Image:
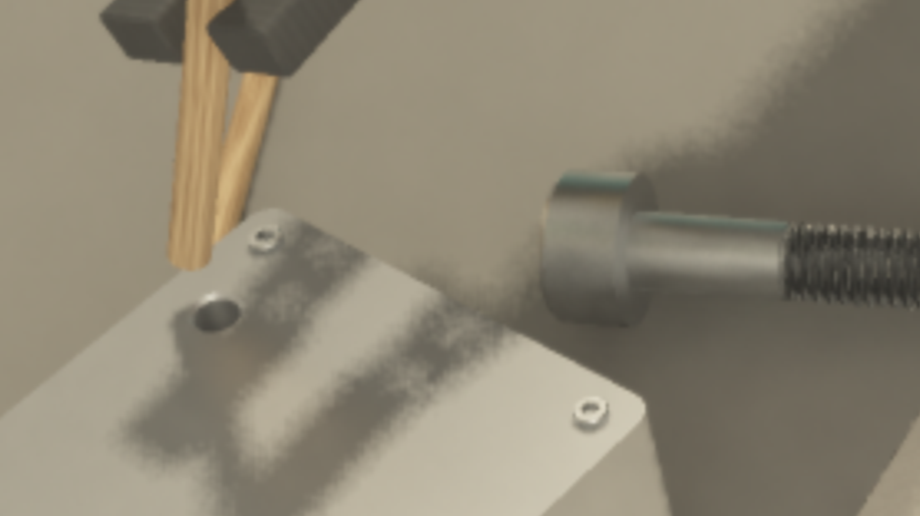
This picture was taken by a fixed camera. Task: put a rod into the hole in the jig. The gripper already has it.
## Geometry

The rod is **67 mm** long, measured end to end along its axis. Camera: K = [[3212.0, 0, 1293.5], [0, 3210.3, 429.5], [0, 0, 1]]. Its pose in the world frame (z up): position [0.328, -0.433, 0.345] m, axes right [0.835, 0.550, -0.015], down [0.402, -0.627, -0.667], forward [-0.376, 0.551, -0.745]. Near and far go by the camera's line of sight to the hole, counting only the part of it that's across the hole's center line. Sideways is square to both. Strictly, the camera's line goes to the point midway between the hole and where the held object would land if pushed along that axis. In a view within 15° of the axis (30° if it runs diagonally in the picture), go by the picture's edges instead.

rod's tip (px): (189, 254)
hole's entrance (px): (215, 312)
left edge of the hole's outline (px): (192, 319)
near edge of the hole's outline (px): (221, 326)
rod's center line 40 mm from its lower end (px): (209, 31)
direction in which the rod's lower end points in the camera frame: [-0.31, 0.60, 0.74]
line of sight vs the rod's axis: 40°
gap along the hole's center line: 7.2 mm
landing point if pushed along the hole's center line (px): (205, 294)
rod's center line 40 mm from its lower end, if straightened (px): (95, 7)
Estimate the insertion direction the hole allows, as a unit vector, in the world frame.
[0.00, 0.00, -1.00]
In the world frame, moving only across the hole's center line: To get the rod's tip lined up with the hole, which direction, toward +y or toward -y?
-y
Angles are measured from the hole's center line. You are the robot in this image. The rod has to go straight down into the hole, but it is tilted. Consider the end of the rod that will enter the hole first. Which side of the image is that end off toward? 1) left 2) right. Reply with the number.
1
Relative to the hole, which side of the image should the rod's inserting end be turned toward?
Right
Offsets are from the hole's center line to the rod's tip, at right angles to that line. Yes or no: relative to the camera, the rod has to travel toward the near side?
Yes
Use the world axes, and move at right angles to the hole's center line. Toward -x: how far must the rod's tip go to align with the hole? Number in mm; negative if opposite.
-3.4
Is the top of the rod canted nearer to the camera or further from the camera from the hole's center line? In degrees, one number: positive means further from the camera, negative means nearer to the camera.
-11
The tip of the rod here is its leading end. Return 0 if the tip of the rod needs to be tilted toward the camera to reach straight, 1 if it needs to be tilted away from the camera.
0
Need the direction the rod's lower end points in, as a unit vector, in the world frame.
[-0.30, -0.14, -0.94]
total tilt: 19°
